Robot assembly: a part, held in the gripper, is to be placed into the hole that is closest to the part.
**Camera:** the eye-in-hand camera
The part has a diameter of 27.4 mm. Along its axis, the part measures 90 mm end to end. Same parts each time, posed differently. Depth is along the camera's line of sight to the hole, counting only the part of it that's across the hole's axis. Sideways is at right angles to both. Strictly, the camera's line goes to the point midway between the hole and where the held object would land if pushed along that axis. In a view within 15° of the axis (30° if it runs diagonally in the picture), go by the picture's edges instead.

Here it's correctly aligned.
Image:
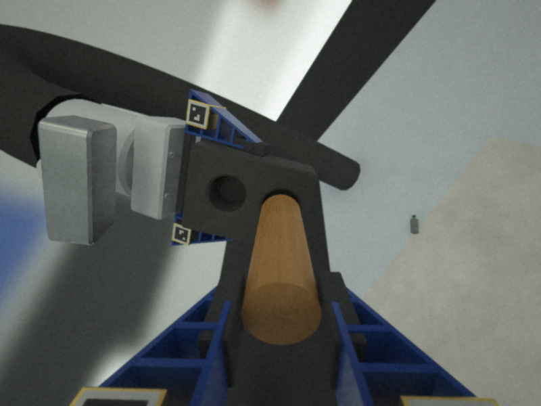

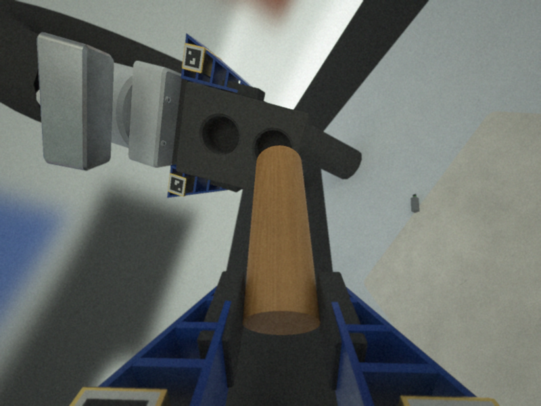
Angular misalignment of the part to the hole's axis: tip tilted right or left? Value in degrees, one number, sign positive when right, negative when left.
-2.2
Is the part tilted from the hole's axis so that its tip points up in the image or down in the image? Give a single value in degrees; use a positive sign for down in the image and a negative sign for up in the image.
-29.1
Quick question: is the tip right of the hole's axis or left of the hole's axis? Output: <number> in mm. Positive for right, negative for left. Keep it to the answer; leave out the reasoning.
+5.5
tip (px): (278, 164)
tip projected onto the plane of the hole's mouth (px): (280, 157)

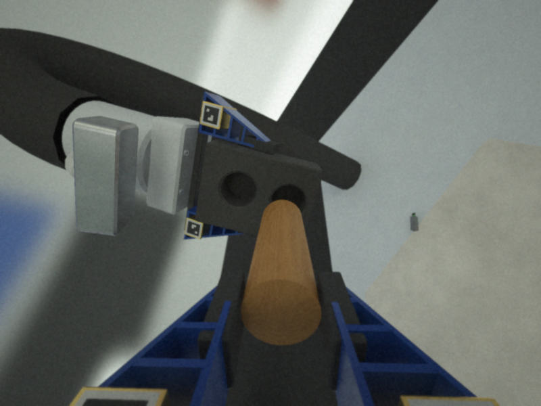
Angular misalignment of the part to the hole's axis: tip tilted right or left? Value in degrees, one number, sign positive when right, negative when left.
+0.6
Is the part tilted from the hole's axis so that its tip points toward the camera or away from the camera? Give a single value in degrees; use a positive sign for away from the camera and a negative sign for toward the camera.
+2.7
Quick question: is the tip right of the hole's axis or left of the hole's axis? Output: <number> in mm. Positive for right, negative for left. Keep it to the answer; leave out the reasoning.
-5.4
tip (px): (282, 218)
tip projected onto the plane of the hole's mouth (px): (281, 207)

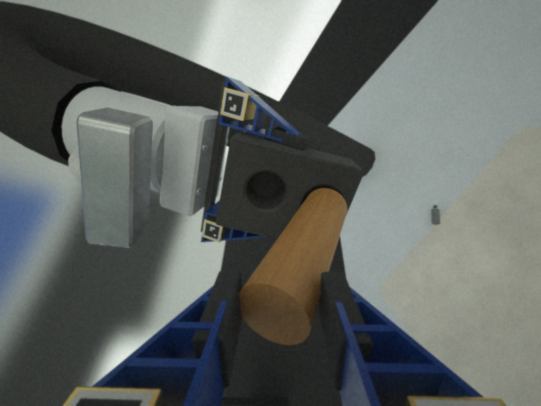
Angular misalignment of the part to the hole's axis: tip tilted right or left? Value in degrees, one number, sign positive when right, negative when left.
+20.1
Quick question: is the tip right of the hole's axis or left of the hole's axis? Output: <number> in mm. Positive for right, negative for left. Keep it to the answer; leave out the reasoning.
+1.7
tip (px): (325, 207)
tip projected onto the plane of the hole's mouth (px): (323, 202)

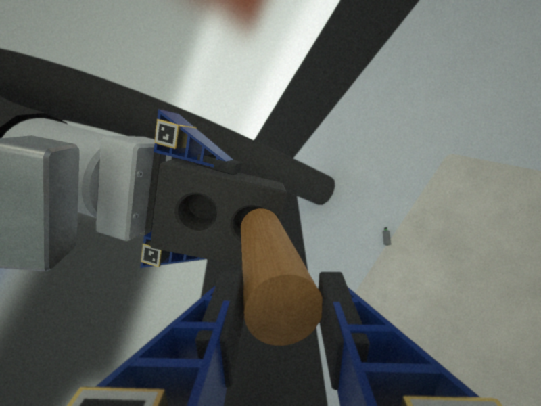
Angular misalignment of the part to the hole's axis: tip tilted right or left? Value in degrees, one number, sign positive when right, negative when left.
-4.8
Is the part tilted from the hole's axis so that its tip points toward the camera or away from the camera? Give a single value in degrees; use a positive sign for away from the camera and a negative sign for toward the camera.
+4.2
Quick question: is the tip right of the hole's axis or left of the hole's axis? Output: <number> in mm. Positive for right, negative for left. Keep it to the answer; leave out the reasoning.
+6.4
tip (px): (260, 227)
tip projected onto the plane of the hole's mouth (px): (260, 223)

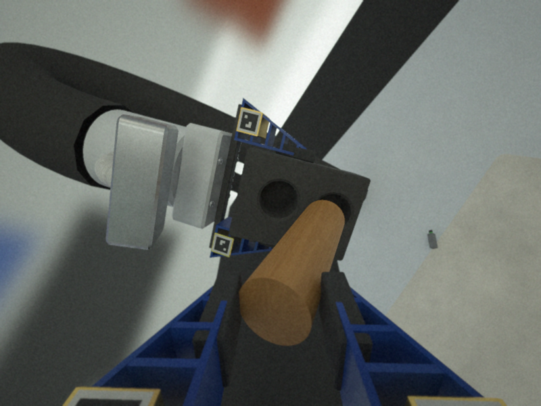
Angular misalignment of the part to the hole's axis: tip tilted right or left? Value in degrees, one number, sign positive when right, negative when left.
+23.0
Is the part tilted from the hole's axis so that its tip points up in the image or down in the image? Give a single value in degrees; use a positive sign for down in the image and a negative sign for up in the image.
-4.2
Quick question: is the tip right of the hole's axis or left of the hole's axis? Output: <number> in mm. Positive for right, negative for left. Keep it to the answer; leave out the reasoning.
-9.2
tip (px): (323, 219)
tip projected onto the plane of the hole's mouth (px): (319, 214)

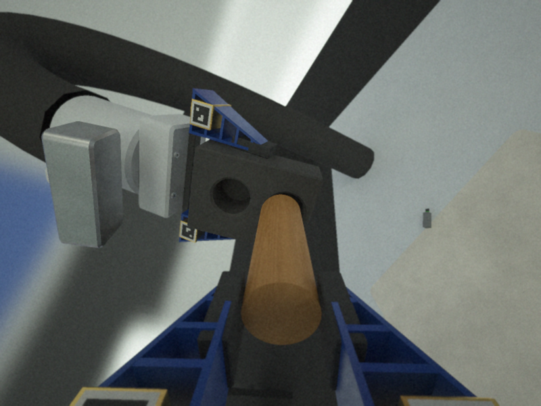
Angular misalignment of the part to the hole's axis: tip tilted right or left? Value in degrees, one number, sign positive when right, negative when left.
-2.7
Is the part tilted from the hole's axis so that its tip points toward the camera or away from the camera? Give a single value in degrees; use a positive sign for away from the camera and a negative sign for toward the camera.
+4.9
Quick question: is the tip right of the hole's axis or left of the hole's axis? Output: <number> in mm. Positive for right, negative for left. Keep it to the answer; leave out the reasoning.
-2.8
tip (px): (280, 213)
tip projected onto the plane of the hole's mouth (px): (281, 208)

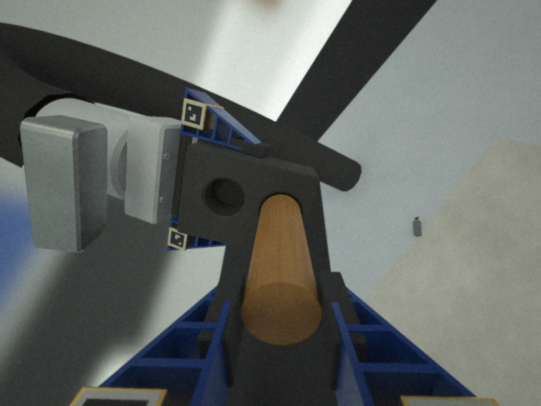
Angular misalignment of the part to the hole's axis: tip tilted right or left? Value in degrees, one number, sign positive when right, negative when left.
0.0
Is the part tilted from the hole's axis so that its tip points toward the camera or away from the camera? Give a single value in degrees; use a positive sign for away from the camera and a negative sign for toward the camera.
0.0
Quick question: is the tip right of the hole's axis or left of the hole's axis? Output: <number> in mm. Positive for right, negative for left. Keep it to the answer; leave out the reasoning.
0.0
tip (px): (280, 213)
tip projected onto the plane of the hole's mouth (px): (280, 212)
